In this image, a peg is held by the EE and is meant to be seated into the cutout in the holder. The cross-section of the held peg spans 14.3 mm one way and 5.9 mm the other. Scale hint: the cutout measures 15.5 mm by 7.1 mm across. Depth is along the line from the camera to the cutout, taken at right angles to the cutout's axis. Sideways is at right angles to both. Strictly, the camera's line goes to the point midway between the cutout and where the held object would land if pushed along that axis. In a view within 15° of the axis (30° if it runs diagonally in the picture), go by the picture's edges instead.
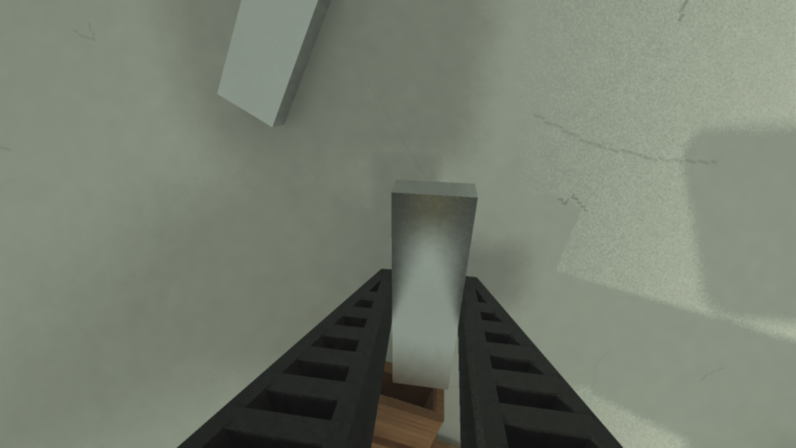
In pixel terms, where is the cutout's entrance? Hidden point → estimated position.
(407, 388)
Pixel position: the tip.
(420, 375)
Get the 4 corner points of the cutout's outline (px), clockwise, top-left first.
(383, 369), (434, 385), (433, 409), (378, 391)
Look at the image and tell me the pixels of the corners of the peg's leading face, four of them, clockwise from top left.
(395, 362), (447, 368), (448, 389), (392, 382)
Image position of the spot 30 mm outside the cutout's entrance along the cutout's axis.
(441, 307)
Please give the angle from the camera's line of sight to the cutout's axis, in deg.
37.9°
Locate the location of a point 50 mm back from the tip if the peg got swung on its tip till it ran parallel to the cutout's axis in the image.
(494, 207)
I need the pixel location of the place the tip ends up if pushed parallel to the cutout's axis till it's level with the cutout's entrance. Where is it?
(413, 392)
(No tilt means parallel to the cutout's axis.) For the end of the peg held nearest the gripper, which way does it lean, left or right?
left
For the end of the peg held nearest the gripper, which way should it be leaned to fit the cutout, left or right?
right
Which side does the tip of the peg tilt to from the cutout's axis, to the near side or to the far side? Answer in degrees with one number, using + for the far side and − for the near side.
9.5
